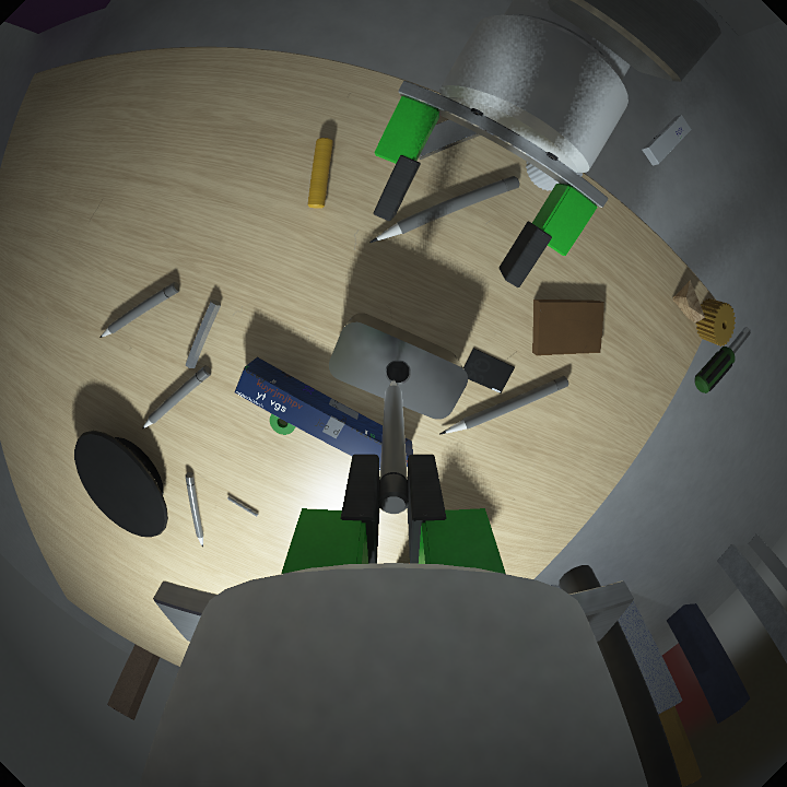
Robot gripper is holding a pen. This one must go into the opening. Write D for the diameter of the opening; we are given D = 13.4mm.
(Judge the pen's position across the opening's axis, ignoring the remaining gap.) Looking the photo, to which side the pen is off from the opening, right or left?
Left

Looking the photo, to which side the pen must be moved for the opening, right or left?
Right

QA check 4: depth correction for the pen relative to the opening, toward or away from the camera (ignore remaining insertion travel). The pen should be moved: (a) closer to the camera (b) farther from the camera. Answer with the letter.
a
